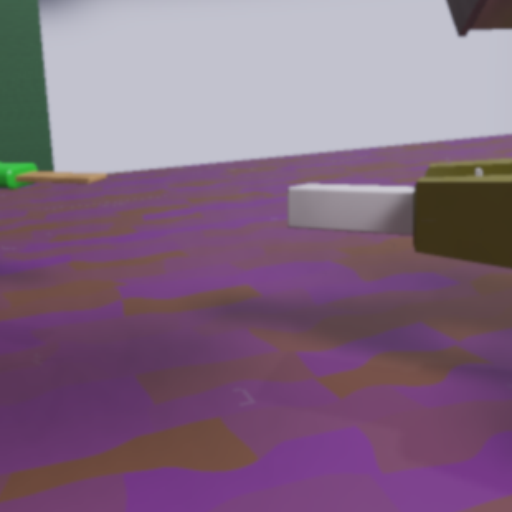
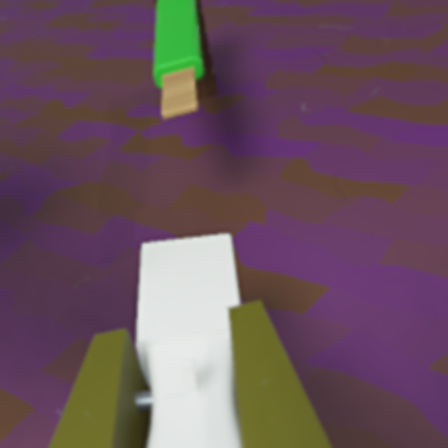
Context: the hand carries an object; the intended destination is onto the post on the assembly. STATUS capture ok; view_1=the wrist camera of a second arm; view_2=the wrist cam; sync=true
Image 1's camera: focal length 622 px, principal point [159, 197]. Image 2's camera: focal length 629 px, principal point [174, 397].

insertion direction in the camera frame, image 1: [-0.87, -0.04, 0.49]
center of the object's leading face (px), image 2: [188, 259]
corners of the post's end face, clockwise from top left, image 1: [89, 178], [106, 173], [106, 178], [90, 183]
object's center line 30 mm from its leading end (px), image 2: [193, 384]
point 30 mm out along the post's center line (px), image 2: [182, 175]
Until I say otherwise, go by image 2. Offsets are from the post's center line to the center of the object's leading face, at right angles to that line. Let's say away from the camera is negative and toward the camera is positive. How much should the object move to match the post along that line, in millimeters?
+5 mm
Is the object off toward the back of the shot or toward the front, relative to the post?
Toward the back
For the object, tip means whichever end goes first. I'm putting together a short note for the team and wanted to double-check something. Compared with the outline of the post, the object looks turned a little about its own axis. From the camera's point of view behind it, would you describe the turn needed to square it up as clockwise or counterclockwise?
Counterclockwise
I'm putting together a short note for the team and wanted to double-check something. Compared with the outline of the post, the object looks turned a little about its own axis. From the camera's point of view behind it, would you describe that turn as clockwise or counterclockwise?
Clockwise
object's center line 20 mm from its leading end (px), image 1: [396, 209]
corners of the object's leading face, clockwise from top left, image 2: [141, 242], [230, 232], [233, 276], [149, 285]
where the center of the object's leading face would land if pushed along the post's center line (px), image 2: [183, 133]
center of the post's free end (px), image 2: [179, 112]
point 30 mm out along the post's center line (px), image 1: [205, 181]
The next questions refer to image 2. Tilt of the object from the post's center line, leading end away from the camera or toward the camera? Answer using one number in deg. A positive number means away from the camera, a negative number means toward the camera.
0
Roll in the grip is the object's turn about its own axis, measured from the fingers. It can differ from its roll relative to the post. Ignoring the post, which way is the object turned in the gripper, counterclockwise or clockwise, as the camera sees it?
It's turned clockwise in the gripper.
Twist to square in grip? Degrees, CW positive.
-7°
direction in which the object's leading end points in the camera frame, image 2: [-0.01, -0.71, 0.71]
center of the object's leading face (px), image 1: [297, 205]
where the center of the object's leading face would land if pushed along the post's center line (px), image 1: [99, 196]
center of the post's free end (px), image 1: [98, 178]
